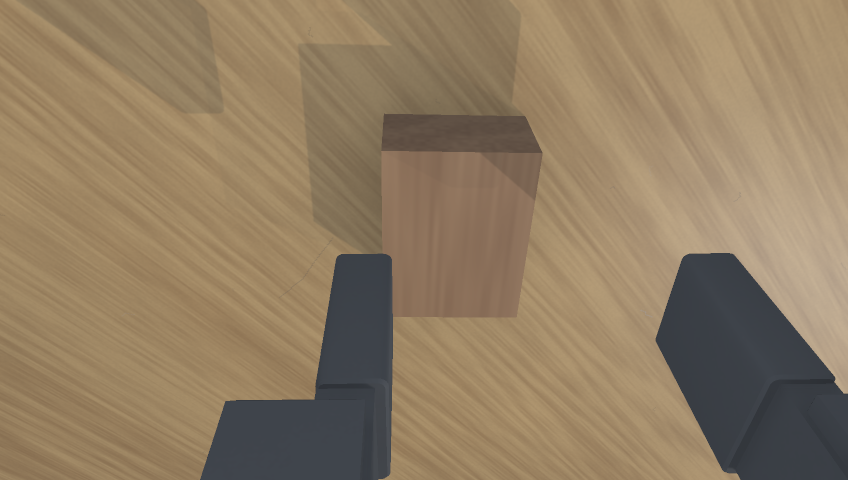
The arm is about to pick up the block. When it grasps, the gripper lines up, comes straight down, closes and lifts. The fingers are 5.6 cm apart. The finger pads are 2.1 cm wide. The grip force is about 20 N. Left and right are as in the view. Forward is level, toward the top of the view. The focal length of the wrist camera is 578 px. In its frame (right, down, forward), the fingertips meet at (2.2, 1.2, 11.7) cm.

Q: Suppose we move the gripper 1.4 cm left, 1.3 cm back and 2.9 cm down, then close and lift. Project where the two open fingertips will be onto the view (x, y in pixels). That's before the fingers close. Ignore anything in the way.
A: (341, 266) and (559, 265)

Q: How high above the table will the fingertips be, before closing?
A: 1.4 cm

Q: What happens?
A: It's held firmly, and lifts cleanly.

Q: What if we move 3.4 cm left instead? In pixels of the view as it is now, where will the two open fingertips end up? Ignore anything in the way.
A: (224, 304) and (503, 303)

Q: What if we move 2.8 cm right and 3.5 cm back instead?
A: (516, 414) and (748, 411)

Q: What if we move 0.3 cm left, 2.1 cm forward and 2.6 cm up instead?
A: (366, 308) and (748, 306)
